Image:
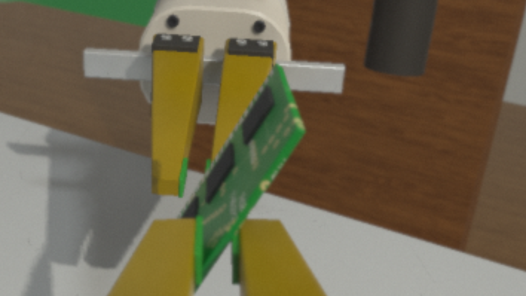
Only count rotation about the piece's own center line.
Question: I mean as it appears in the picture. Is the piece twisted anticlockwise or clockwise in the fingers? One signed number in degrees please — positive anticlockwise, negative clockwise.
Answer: -31
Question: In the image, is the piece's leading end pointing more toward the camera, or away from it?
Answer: away
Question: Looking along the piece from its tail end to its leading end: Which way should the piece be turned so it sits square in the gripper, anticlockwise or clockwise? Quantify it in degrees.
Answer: 31° anticlockwise
